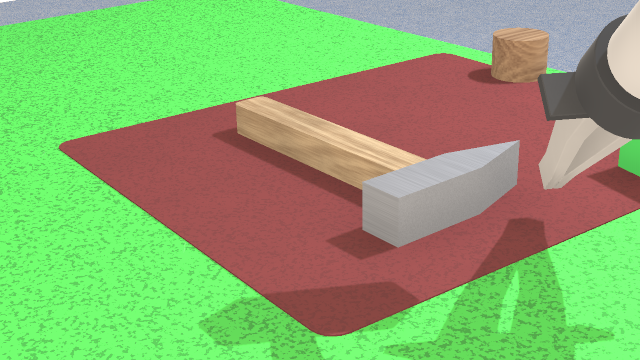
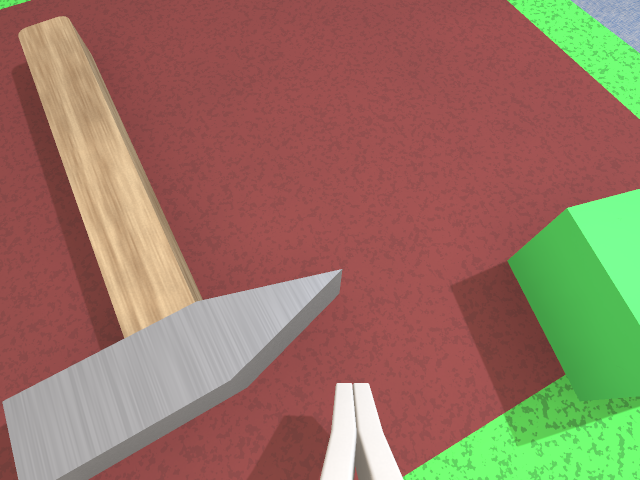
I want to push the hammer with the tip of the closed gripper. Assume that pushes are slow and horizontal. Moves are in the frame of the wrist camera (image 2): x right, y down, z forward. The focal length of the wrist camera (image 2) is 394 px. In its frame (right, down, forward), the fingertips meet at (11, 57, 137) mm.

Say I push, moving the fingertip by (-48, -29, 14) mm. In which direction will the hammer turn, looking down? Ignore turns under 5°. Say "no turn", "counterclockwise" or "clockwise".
counterclockwise
